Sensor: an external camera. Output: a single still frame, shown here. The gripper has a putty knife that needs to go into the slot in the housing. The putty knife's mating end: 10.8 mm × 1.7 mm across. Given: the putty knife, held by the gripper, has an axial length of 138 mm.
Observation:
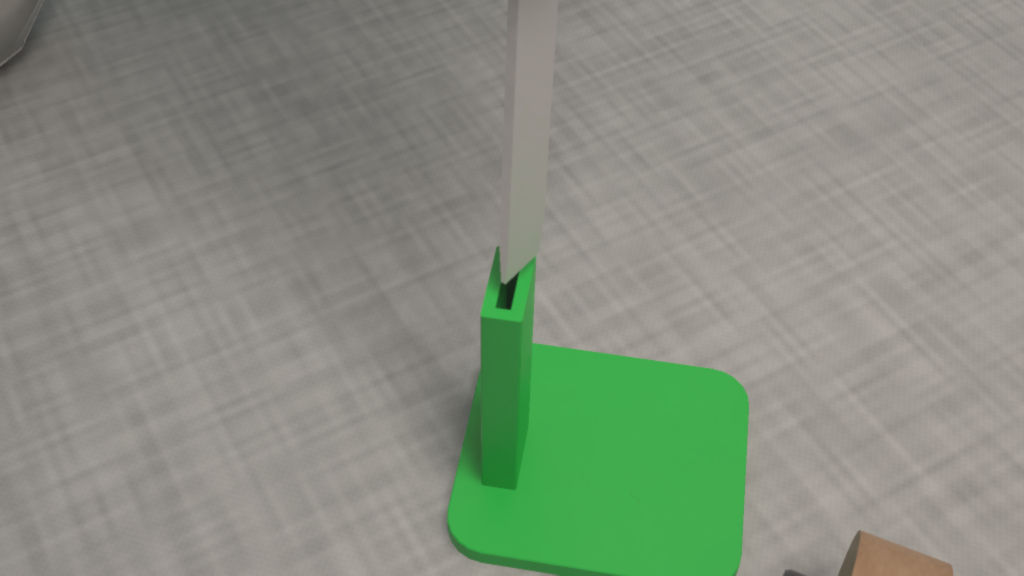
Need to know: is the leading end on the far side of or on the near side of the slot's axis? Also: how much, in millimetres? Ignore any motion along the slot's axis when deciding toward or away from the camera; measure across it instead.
Far side, 0.8 mm

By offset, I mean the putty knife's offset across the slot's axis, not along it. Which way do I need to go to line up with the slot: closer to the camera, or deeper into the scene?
Closer to the camera.

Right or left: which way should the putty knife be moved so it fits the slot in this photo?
left

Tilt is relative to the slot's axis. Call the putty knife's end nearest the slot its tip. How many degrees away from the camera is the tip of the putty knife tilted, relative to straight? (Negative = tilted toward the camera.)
-9°

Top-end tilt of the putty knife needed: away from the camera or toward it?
The top end needs tilting 9° toward the camera.

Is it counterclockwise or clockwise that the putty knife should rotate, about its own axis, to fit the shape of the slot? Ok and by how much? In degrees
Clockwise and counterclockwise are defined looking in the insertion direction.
Counterclockwise, 24°

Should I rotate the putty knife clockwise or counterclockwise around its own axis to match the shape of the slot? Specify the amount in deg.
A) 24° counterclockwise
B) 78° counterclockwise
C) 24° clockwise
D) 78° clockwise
A

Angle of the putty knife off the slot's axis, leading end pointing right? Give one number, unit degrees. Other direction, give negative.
-1

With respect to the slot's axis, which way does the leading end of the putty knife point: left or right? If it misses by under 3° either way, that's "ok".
ok

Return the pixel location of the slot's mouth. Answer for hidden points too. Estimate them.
(509, 282)

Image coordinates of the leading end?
(520, 267)

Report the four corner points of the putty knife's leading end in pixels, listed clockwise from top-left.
(501, 282), (534, 250), (538, 252), (505, 284)

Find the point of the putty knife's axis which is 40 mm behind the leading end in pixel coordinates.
(530, 57)

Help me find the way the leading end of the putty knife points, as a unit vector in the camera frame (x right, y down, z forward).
[-0.03, 0.76, 0.65]

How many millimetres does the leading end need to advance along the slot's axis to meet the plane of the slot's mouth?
3.2 mm

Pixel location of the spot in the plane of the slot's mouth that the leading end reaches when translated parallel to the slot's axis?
(519, 279)
